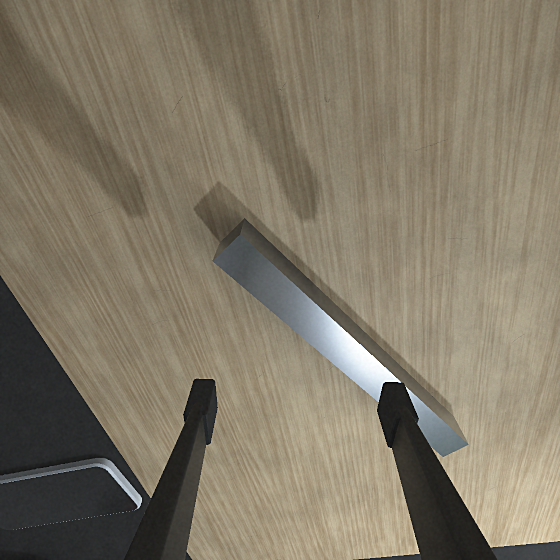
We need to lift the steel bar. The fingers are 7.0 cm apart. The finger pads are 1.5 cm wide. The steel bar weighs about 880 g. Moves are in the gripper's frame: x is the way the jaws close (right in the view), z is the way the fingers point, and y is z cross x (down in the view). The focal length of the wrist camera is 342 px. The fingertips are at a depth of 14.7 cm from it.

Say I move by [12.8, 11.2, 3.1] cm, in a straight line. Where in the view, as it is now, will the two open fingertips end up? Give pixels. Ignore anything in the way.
[427, 480] and [531, 481]

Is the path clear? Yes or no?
Yes

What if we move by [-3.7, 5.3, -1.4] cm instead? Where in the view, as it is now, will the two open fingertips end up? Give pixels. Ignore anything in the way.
[141, 496] and [290, 498]

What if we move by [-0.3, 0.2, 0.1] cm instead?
[210, 394] and [371, 396]

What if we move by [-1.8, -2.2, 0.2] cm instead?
[170, 351] and [343, 354]

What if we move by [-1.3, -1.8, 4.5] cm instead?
[203, 302] and [338, 304]

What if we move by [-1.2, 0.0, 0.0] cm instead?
[189, 393] and [352, 396]

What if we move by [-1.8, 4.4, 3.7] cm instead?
[201, 397] and [320, 399]

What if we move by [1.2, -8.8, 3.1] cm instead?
[245, 169] and [426, 173]

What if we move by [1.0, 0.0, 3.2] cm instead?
[247, 345] and [383, 348]
